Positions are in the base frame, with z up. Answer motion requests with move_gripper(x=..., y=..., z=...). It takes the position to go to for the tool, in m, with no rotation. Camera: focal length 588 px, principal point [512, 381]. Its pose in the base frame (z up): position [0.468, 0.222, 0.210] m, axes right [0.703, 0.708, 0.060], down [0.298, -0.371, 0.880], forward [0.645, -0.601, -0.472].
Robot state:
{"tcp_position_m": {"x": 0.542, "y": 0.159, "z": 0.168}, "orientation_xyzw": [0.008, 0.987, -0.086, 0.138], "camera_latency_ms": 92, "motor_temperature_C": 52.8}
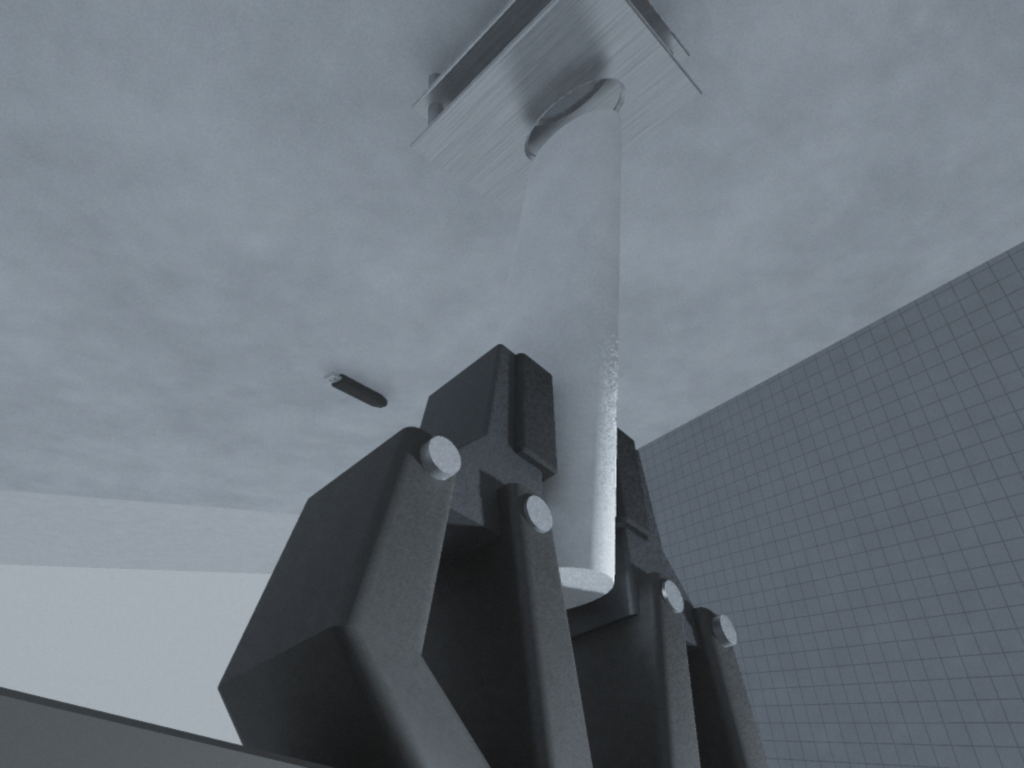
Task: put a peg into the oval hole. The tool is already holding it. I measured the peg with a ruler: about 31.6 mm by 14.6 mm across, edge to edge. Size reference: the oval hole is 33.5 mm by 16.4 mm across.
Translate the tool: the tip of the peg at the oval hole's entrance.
move_gripper(x=0.544, y=0.159, z=0.155)
